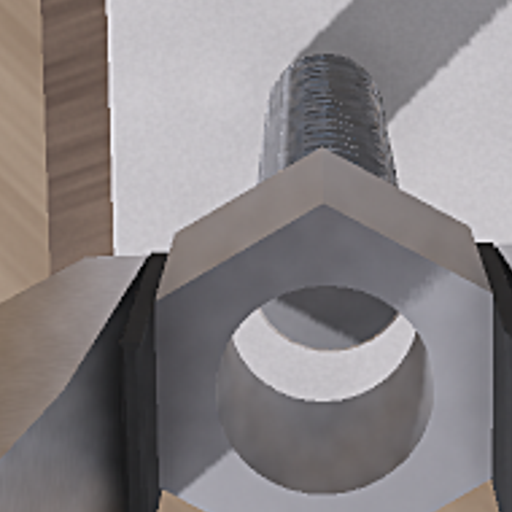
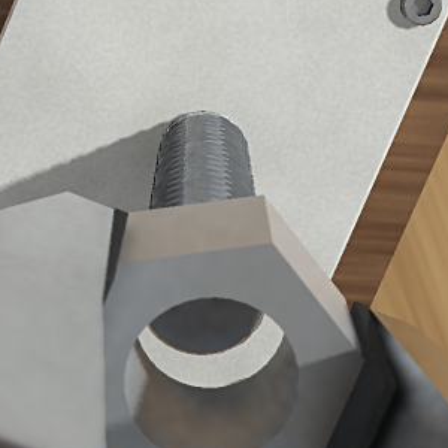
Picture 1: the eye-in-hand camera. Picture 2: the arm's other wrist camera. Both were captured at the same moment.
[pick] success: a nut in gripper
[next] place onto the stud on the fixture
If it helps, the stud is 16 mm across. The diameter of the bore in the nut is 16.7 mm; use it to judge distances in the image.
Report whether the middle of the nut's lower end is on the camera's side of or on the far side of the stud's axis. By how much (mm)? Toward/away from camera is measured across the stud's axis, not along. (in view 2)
camera's side, 0.3 mm

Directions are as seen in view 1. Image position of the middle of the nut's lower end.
(323, 310)

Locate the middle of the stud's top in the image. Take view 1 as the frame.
(330, 274)

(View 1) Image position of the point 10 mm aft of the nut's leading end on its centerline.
(324, 367)

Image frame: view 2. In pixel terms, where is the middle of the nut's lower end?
(211, 315)

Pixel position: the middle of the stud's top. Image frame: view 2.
(203, 293)

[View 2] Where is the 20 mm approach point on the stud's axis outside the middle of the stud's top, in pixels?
(202, 387)

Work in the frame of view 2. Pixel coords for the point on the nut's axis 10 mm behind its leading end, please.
(211, 362)

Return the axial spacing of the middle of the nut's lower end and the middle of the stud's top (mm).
5.9 mm

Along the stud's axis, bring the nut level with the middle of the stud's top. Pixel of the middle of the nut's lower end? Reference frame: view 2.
(210, 291)

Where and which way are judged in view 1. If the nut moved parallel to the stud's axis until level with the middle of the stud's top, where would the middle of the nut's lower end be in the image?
(323, 281)

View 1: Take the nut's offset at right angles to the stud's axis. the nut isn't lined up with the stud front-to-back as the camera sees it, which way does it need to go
forward, toward the camera
